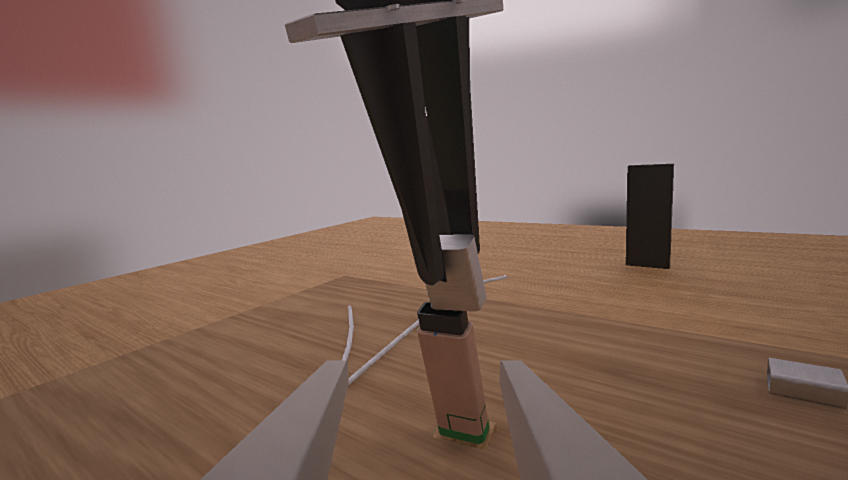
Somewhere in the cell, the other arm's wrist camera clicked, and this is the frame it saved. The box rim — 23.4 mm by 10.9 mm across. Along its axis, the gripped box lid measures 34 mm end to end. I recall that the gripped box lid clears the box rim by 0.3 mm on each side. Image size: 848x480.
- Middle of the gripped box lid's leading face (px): (458, 302)
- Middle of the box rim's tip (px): (441, 309)
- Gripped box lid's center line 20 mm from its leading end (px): (450, 267)
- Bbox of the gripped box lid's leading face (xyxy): [429, 293, 488, 312]
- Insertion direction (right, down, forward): [0.18, 0.90, 0.40]
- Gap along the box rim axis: 2.4 mm
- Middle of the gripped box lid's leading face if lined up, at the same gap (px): (440, 305)
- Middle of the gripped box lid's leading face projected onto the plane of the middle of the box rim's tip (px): (459, 306)
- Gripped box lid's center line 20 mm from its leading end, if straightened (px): (452, 266)
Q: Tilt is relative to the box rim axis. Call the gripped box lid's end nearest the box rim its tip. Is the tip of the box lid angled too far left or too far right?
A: Too far right
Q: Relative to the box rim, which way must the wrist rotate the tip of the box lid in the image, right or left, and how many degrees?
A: Left, 3.5 degrees
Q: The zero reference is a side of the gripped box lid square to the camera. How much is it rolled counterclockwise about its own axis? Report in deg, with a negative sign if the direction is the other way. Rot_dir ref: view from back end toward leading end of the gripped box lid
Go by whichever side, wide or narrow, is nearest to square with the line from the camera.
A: -27.0
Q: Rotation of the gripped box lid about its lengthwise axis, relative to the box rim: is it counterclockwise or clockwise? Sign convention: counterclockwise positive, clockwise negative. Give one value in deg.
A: +0.7
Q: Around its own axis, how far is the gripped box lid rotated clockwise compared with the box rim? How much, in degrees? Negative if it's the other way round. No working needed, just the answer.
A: -0.7
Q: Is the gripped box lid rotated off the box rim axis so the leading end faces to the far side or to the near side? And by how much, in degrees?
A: 1.6° to the far side
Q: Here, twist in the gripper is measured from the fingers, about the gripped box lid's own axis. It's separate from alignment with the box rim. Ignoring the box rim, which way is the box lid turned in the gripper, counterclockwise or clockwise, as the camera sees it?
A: It's turned counterclockwise in the gripper.
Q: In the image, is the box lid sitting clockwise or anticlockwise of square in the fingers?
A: anticlockwise
